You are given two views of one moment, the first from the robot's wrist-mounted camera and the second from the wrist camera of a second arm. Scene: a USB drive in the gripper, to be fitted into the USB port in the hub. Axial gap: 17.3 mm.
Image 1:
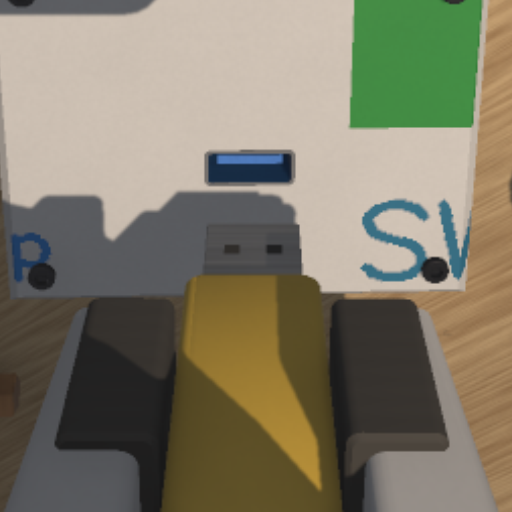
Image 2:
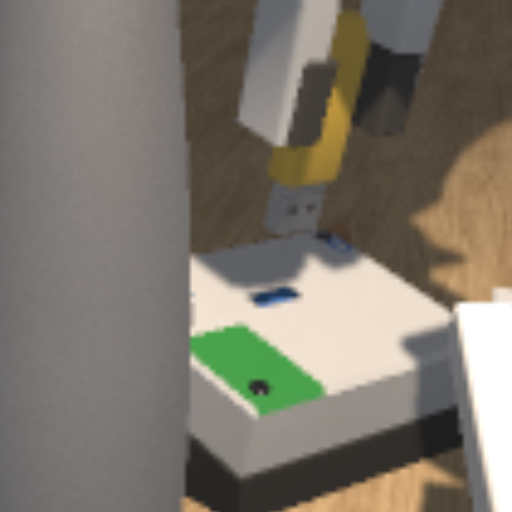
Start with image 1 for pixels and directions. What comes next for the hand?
It's lined up and straight, so guide it straight in.
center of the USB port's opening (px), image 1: x=249, y=167
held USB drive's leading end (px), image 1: x=253, y=237
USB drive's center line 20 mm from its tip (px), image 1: x=252, y=344
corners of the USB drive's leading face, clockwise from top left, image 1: x=207, y=222, x=299, y=222, x=298, y=252, x=207, y=252
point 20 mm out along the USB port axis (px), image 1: x=253, y=250
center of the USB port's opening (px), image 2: x=274, y=296
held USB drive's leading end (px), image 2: x=289, y=227
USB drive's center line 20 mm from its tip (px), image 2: x=309, y=144
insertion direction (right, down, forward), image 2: [-0.17, 0.92, 0.37]
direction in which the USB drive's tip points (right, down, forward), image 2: [-0.19, 0.92, 0.35]
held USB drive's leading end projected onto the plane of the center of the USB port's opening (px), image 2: x=274, y=296
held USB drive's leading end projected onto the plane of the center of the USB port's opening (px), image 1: x=249, y=167
